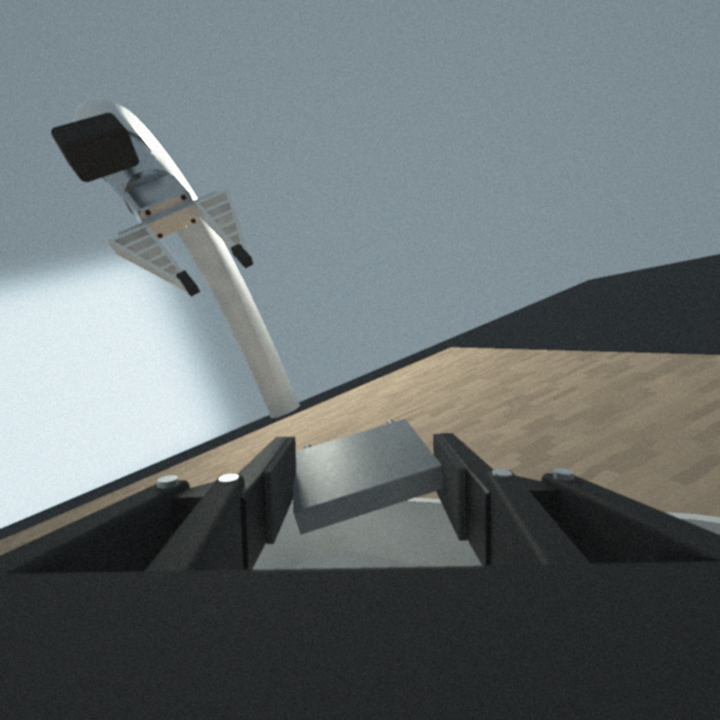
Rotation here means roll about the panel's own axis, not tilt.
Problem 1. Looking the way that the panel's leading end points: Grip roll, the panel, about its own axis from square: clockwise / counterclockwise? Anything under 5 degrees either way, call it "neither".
Counterclockwise

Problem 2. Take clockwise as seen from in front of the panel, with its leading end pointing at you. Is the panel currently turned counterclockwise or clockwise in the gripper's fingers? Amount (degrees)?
Clockwise, 13 degrees

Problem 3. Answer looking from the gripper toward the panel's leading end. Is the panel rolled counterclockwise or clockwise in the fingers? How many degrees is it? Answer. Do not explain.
Counterclockwise, 13 degrees
